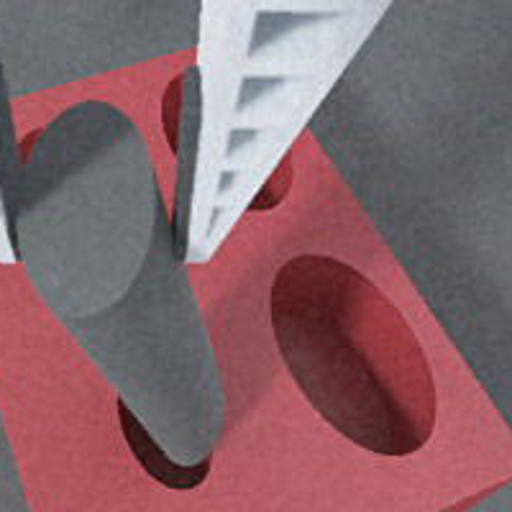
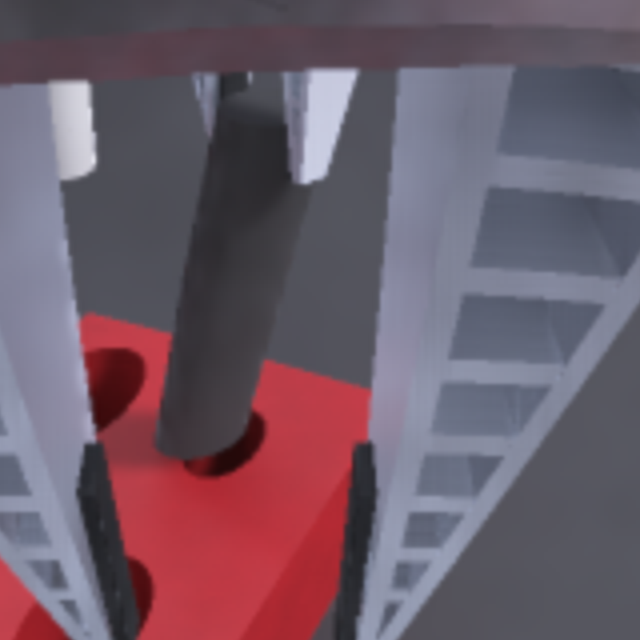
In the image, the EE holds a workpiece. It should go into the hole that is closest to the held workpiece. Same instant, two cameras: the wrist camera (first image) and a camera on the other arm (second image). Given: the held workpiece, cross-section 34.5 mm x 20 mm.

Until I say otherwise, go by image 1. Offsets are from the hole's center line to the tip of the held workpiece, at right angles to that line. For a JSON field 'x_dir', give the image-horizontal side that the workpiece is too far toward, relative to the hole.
right
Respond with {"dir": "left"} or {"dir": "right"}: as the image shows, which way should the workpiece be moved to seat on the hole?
{"dir": "left"}
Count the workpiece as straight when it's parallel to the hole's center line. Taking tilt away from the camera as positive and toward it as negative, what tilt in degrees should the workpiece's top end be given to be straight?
+8°
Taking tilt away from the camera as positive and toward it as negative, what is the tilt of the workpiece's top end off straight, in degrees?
-8°
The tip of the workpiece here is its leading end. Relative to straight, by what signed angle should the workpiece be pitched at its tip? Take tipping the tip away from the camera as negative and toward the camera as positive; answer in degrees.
+8°
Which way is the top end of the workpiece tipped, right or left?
It's tipped left.
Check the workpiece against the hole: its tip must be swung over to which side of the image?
Left
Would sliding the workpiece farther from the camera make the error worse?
Yes
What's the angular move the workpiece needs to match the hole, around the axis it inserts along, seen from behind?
22 degrees counterclockwise
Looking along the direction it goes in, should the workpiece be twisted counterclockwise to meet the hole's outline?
Yes.
